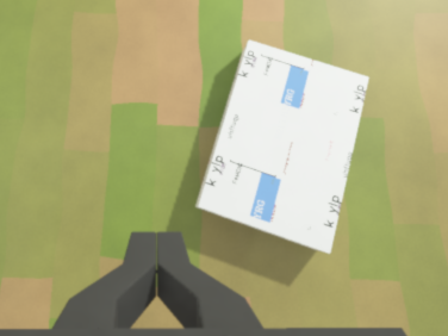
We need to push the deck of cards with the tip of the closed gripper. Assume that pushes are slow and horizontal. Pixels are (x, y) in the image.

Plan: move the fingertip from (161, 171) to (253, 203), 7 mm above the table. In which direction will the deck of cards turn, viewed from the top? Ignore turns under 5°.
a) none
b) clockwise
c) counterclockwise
c
